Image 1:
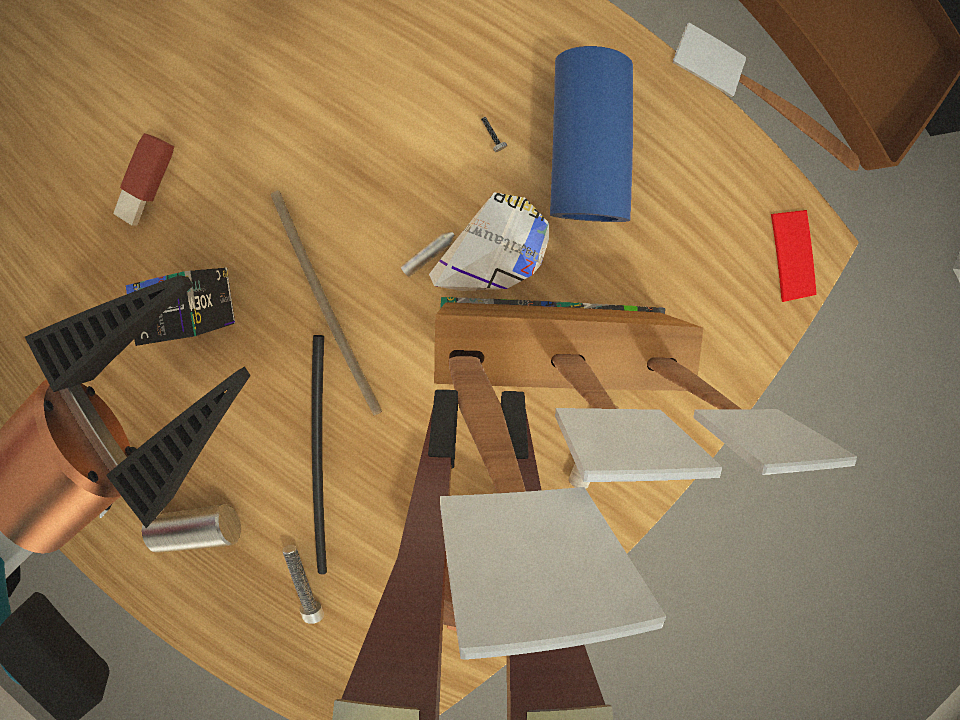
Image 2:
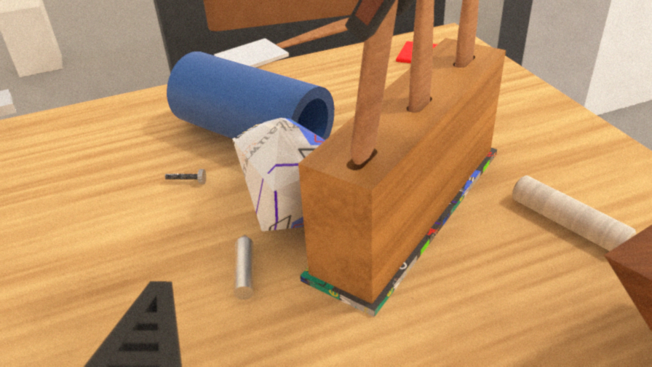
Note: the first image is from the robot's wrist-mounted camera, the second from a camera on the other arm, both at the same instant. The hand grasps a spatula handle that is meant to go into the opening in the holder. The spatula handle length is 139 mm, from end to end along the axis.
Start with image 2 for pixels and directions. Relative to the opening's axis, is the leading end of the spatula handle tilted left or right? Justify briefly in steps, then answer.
Leading end at [361, 159]
30 mm back along its center line: [373, 72]
If it were straight, that would be at [360, 75]
The difference has a component of 13.5 px right
At about 3.41 px/mm, that's 13.5 / 3.41 = 4.0 mm
Its rear end leans asin(4.0 / 30) = 8° that way, so its leading end points left
Final answer: left
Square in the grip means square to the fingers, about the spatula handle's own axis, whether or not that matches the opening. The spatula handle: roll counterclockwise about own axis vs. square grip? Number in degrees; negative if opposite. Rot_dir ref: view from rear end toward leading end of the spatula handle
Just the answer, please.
0
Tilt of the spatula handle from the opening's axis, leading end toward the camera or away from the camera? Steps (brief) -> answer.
Leading end at [361, 159]
30 mm back along its center line: [373, 72]
If it were straight, that would be at [360, 75]
The difference has a component of 4.2 px away from the camera
At about 1.57 px/mm, that's 4.2 / 1.57 = 2.7 mm
Its rear end leans asin(2.7 / 30) = 5° that way, so its leading end points toward the camera
Final answer: toward
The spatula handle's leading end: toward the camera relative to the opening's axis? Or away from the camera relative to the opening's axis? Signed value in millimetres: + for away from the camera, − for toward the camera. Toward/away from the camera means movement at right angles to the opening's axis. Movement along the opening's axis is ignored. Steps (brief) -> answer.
Image 2: leading end at [361, 159], opening at [362, 158]
Image 1: leading end at [462, 359], opening at [466, 357]
Let g be the gap along the axis, d the offset away from image 2's camera, and s the offset to the right in image 2
s ≈ -0.2 mm
In image 2 it looks -0.3 mm out along the axis: 0.82 g + 0.58 d = -0.3
In image 1 it looks -1.4 mm across the axis (right is positive): 0.78 d + 0.63 s = -1.4
Solving: g = 0.8 mm, d = -1.6 mm
Final answer: -1.6
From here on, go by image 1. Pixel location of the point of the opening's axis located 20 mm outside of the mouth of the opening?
[464, 369]
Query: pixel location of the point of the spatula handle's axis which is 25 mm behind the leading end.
[470, 379]
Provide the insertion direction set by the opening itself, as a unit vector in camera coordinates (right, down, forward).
[0.00, -0.20, 0.98]
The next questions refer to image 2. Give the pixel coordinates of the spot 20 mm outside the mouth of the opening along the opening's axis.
[361, 105]
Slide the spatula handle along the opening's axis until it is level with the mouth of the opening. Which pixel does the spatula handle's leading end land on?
[361, 161]
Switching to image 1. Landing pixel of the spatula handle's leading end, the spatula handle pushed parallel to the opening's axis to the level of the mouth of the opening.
[462, 359]
